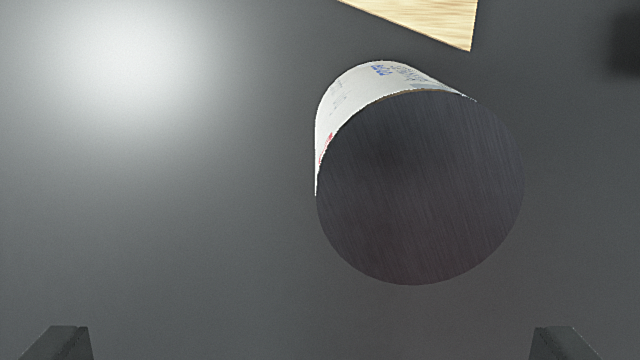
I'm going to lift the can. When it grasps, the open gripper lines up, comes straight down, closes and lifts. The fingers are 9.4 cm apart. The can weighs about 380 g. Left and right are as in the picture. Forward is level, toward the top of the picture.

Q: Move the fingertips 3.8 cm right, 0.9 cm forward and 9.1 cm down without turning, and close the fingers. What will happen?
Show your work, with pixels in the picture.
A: Open fingertips: (290, 173) and (526, 174)
Their height above the table: 8.9 cm
Way in: clear.
The fingers overlap it by 2.1 cm from their tips.
Width at the pads: 7.3 cm
Once gripped, the pads press on it head-on.
Weight: about 380 g
Center of mass: (394, 152), 0.1 cm horizontally from the middle of where it's gripped
The pads can hold that.
Answer: It's held firmly, and lifts cleanly.
